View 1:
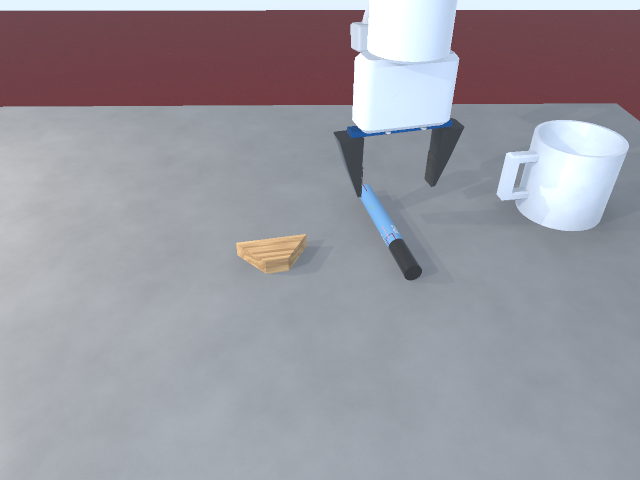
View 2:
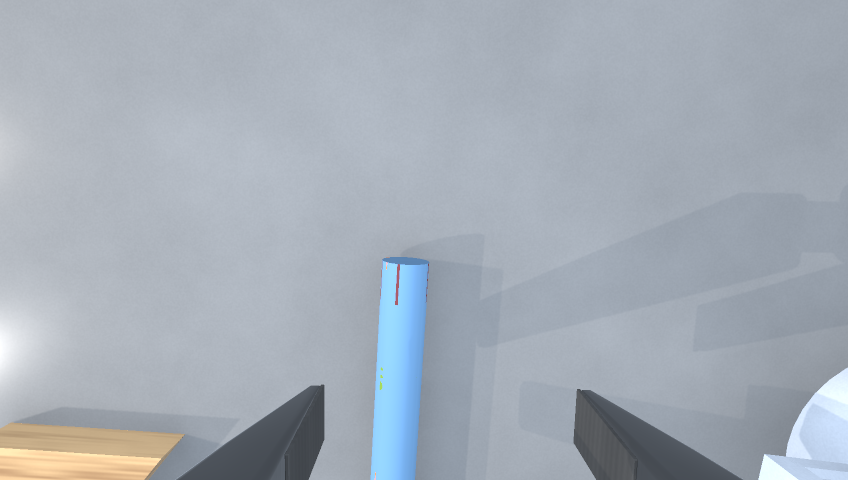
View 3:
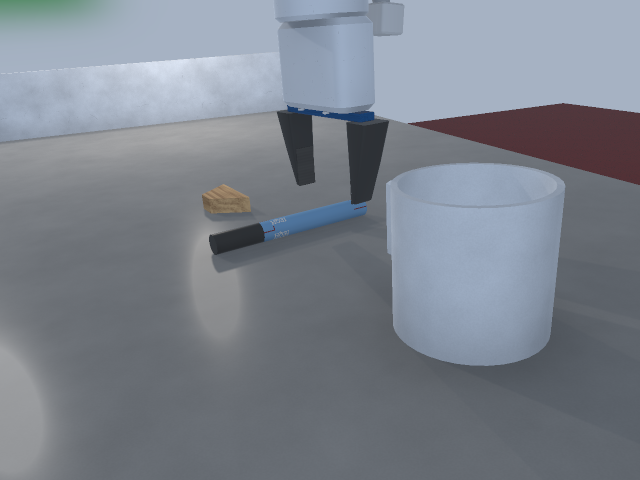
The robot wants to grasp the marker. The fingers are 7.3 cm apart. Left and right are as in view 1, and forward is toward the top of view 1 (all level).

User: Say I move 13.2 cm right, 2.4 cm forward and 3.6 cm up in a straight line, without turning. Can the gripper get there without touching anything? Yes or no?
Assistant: No
